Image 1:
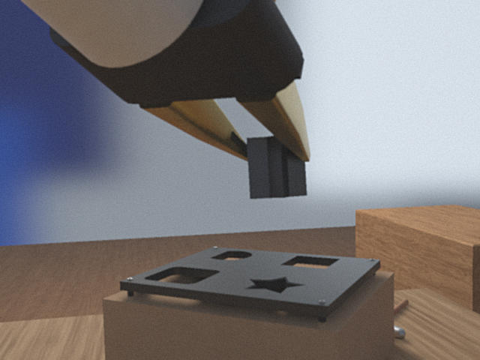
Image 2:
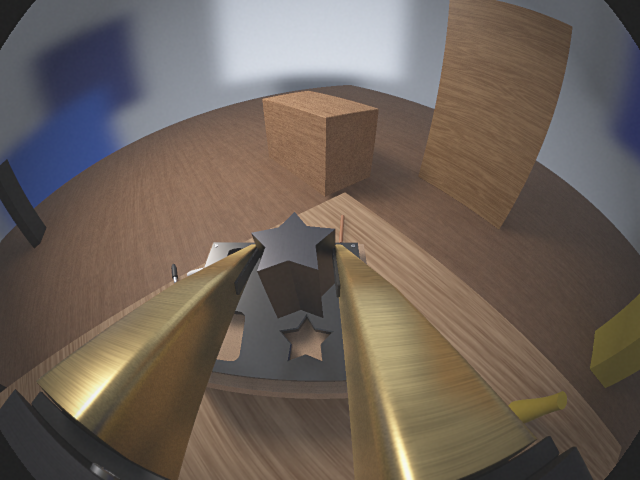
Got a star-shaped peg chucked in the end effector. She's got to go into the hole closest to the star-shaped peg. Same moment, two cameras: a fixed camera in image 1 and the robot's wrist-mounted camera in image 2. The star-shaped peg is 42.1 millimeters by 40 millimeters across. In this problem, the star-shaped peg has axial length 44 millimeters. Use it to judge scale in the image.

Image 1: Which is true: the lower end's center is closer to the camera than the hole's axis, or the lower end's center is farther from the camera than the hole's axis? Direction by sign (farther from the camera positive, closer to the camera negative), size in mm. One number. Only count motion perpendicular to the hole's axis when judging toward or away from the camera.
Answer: 8.3
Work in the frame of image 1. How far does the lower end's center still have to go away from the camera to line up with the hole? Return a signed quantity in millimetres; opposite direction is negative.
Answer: -8.3
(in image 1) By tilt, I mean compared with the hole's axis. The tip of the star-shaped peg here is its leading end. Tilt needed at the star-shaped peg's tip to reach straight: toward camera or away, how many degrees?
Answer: Away, 4°
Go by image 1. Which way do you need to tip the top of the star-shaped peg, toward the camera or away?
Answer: toward
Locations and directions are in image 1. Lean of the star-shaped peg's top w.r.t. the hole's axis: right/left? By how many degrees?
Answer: 2° left
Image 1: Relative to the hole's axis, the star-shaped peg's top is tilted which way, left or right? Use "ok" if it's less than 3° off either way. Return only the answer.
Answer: ok
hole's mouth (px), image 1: [273, 284]
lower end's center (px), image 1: [276, 197]
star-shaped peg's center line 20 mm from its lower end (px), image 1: [275, 169]
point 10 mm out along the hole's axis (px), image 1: [272, 270]
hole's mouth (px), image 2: [306, 339]
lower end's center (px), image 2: [301, 292]
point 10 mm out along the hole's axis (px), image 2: [305, 335]
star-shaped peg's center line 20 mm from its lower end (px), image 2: [297, 272]
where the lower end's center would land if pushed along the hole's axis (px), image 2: [306, 329]
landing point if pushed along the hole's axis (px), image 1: [278, 281]
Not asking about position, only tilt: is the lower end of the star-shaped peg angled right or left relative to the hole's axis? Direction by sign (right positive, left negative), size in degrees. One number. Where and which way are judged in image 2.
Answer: 3
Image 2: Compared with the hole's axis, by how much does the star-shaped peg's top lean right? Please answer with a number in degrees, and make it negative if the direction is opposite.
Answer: -3
